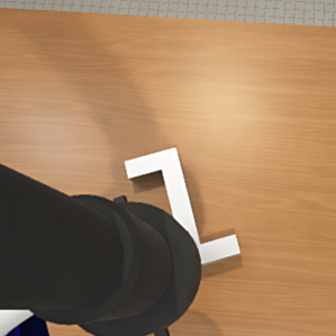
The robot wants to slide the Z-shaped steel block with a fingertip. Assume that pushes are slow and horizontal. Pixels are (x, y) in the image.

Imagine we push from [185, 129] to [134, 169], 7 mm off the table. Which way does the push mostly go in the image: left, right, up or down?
left

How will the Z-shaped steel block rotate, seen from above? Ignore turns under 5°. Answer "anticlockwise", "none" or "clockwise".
anticlockwise
